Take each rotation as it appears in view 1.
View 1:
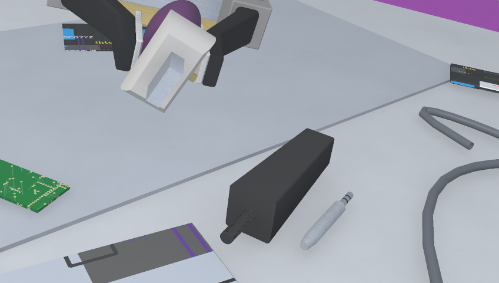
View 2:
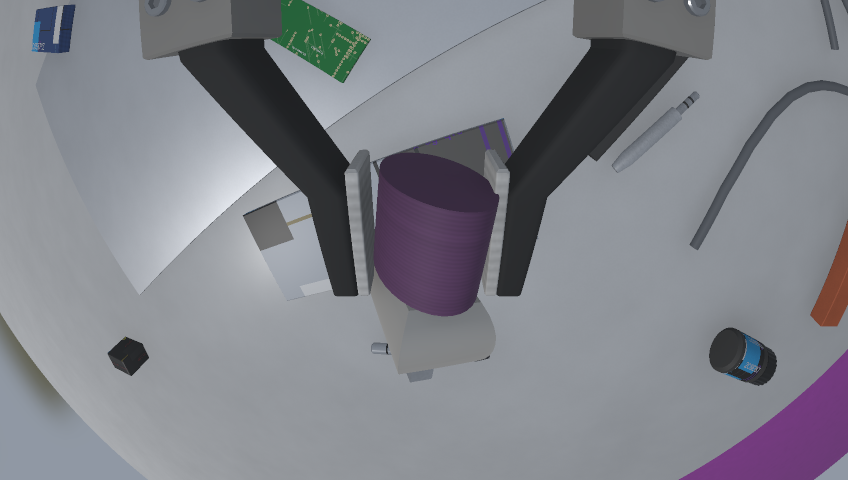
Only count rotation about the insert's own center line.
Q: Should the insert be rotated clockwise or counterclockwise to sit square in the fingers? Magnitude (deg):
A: 19 degrees counterclockwise

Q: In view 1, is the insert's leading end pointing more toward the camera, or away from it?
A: Toward
